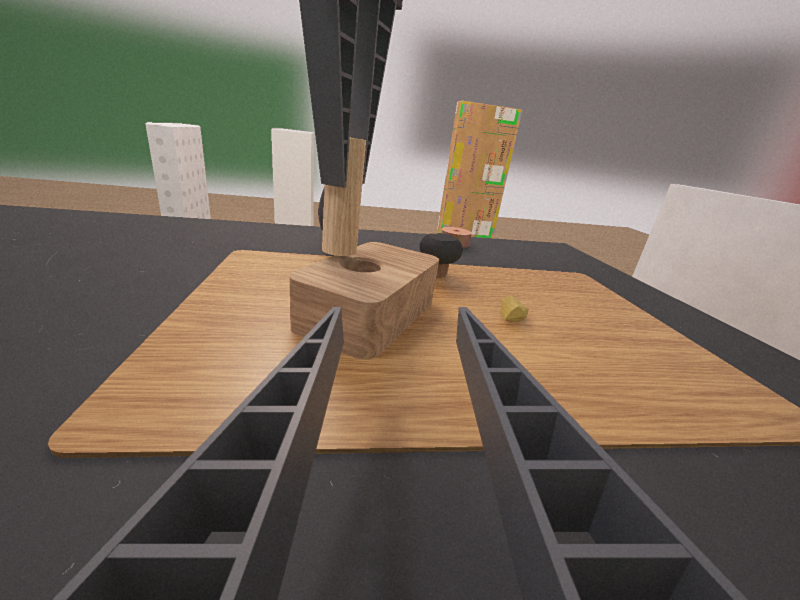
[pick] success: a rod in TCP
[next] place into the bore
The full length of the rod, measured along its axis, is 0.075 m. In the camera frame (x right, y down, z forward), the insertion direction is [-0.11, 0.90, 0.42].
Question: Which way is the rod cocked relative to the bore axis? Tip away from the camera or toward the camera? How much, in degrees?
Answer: 0°

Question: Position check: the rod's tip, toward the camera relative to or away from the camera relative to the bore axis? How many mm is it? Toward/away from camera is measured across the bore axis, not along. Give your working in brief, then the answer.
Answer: Tip at (339, 250), bore at (361, 264)
Gap along the axis ≈ 5.7 mm
Pushed straight in, it lands at (339, 258)
Its miss has a component of 4.8 px away from the camera
Scale that way ≈ 0.46 px/mm
Offset = 4.8 / 0.46 = 10.4 mm
Final answer: 10.4 mm away

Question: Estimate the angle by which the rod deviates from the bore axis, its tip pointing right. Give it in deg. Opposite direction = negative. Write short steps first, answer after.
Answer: Tip at (339, 250)
30 mm back along its center line: (342, 208)
If it were straight, that would be at (341, 208)
The difference has a component of 0.9 px right
At about 1.48 px/mm, that's 0.9 / 1.48 = 0.6 mm
Its upper end leans asin(0.6 / 30) = 1° that way, so its tip points left
Final answer: -1
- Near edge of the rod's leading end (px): (338, 255)
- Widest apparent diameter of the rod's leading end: 35 px
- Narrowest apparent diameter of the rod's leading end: 10 px
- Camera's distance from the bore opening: 25.3 cm
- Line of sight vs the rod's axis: 72°
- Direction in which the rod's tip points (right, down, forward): [-0.13, 0.90, 0.41]
